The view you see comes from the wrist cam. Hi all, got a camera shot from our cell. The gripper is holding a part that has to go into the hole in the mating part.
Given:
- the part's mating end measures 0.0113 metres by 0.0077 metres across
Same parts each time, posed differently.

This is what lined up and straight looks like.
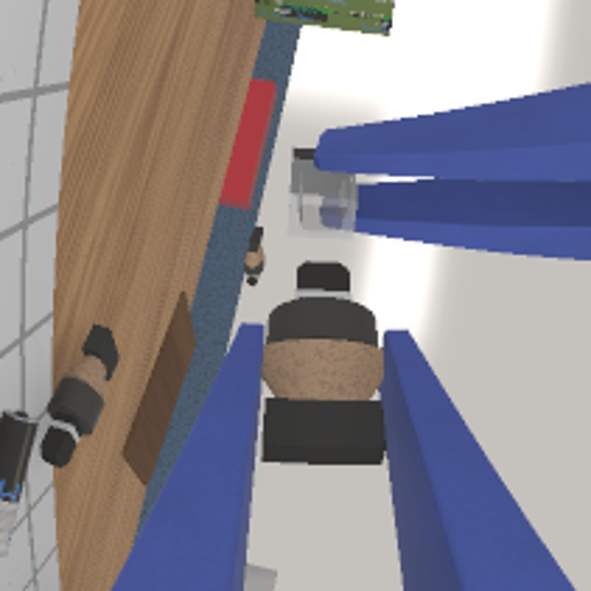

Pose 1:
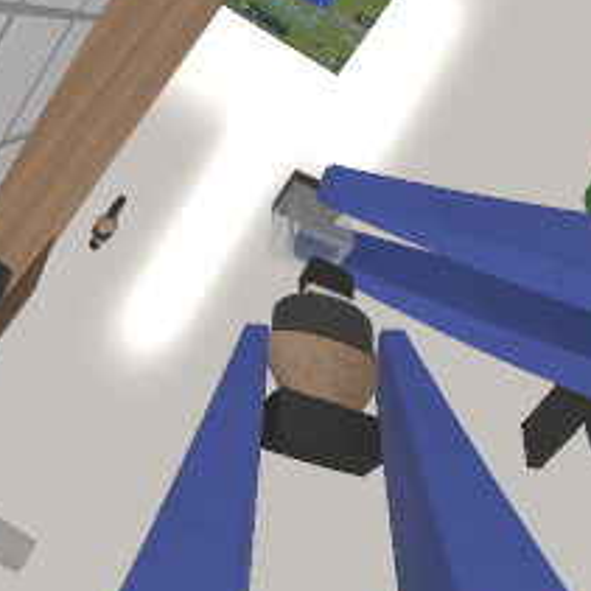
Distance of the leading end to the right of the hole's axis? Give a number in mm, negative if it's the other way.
3
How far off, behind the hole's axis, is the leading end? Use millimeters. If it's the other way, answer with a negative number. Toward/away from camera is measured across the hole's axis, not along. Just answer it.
-4
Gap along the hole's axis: 12 mm

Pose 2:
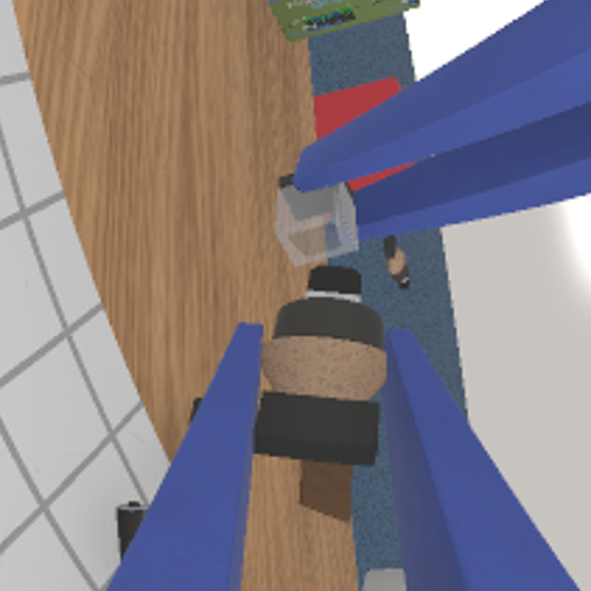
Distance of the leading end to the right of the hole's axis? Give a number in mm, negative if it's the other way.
4
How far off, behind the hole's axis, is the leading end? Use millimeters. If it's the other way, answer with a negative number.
1
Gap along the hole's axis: 11 mm

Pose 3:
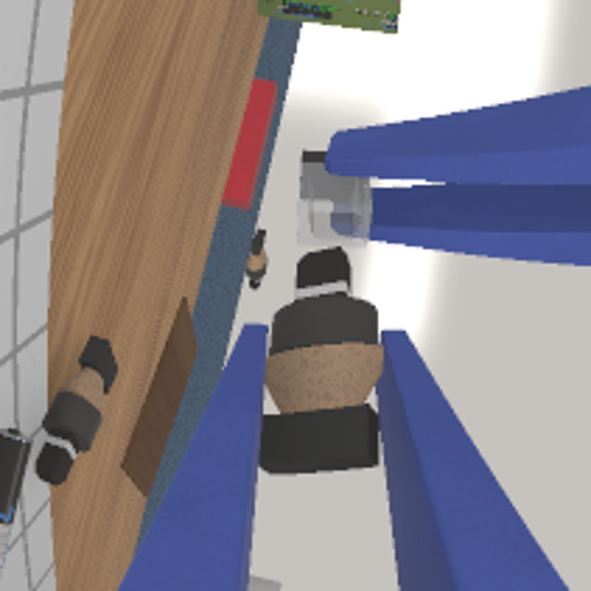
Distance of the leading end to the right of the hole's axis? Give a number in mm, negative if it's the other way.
-2
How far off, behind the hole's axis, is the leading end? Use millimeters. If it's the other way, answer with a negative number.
0
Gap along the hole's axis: 10 mm

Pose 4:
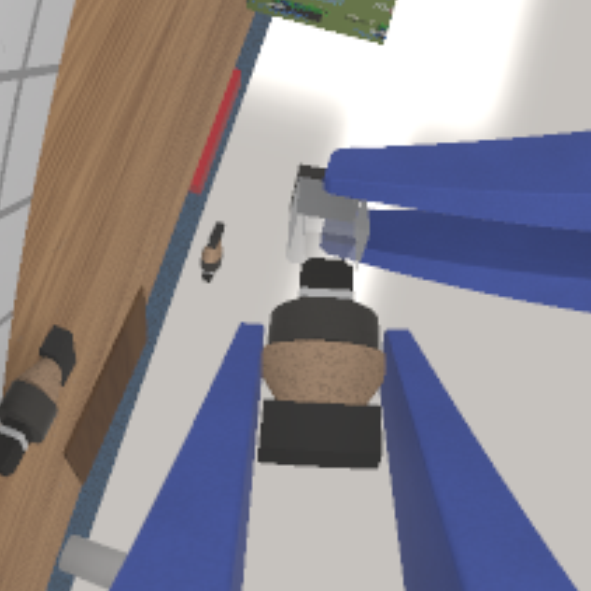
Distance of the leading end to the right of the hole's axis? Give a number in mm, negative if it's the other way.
0
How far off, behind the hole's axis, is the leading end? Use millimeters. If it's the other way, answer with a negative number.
3
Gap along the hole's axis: 4 mm

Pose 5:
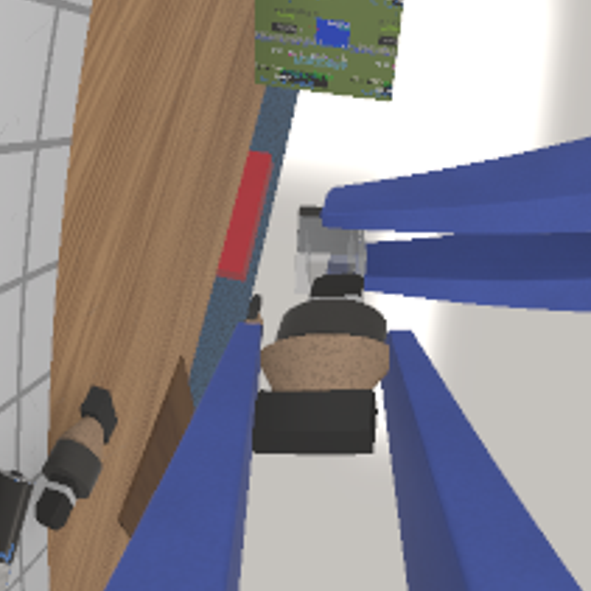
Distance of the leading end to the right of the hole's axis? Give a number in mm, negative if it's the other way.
3
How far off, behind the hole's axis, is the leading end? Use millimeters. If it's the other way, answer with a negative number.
-5
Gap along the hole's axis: 10 mm

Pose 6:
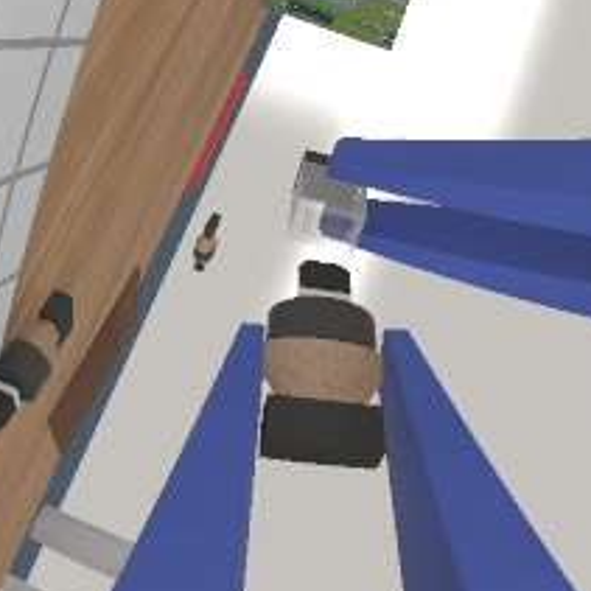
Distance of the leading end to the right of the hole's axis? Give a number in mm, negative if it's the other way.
-1
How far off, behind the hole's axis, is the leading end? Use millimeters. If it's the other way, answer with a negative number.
1
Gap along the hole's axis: 14 mm

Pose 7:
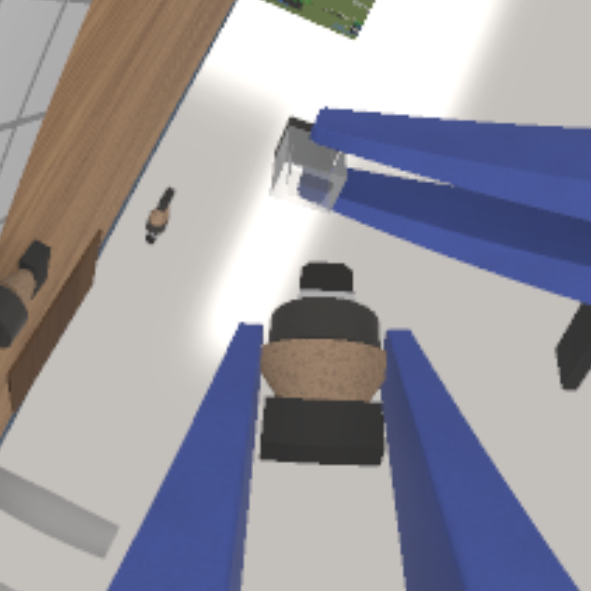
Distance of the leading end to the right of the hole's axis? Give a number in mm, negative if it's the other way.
4
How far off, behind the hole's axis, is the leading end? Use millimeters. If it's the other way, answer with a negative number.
2
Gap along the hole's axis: 30 mm
